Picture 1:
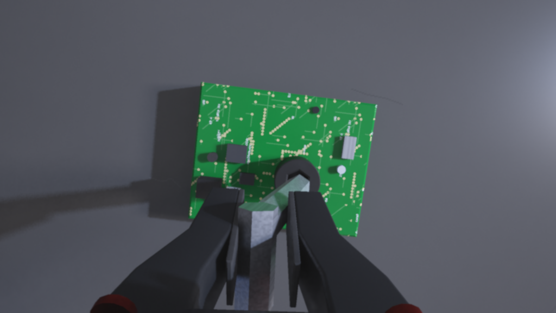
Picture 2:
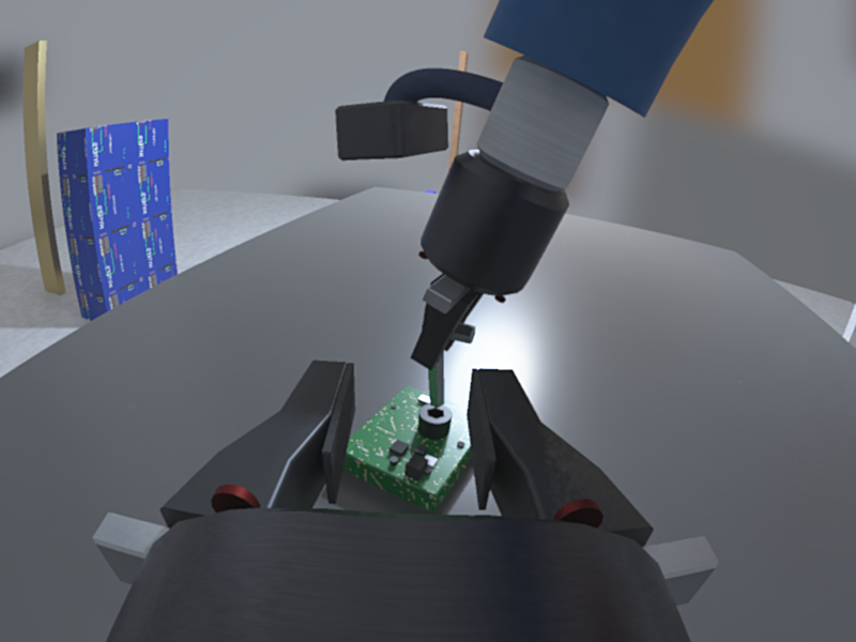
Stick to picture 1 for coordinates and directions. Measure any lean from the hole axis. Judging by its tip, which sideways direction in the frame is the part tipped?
Right
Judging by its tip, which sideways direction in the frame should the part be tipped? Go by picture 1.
Left
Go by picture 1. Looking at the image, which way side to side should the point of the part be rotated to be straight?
Left
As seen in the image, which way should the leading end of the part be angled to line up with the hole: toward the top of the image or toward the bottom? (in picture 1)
top
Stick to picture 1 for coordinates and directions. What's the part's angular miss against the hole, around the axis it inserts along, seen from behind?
4 degrees counterclockwise
